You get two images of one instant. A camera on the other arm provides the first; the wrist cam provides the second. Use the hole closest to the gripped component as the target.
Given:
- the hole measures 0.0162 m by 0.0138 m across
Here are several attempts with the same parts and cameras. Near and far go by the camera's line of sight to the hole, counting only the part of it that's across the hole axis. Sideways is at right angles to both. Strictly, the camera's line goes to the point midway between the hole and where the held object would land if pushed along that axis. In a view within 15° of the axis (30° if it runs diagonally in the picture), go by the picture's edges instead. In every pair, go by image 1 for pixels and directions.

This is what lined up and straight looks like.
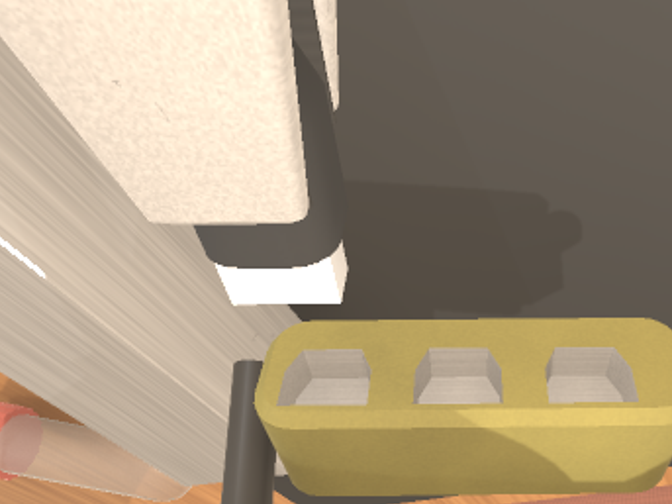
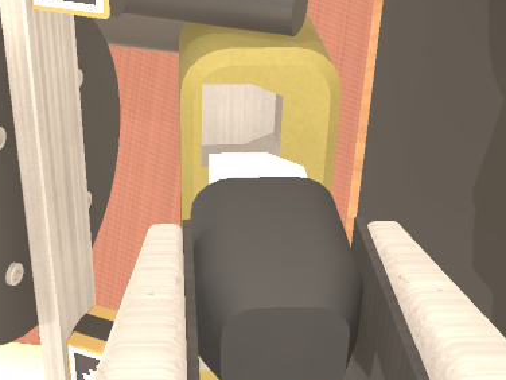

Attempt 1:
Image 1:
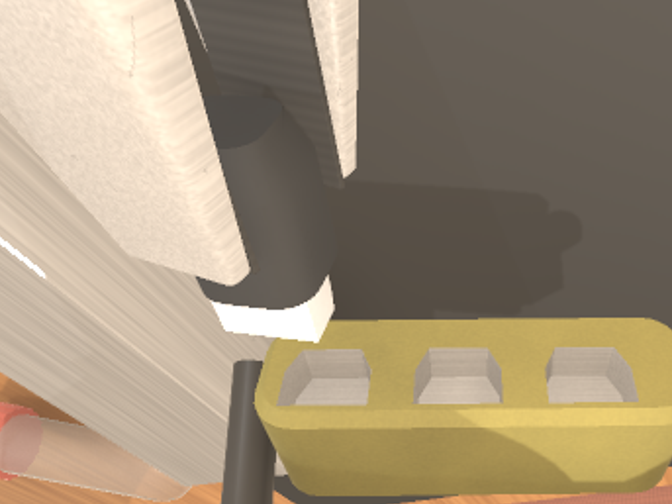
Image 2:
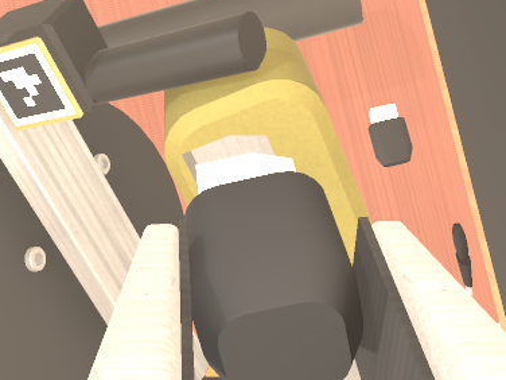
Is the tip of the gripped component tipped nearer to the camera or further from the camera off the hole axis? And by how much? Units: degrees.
0°

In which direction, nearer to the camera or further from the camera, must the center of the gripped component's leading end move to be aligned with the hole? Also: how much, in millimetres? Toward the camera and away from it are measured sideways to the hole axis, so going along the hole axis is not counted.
3.8 mm nearer
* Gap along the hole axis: 13.9 mm
